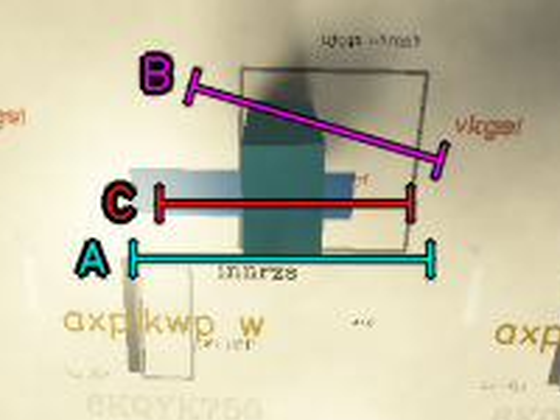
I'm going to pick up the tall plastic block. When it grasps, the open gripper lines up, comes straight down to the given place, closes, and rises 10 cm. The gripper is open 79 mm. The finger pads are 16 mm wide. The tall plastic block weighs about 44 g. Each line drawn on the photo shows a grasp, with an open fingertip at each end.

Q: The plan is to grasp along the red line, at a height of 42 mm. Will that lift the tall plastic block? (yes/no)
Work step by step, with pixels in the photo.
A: Open fingertips: [159, 203] and [410, 203]
Way in: clear.
The fingers overlap it by 31 mm from their tips.
Width at the pads: 21 mm
Once gripped, the pads press on it head-on.
Weight: about 44 g
Center of mass: [281, 169], 11 mm horizontally from the middle of where it's gripped
The pads can hold that.
Answer: yes
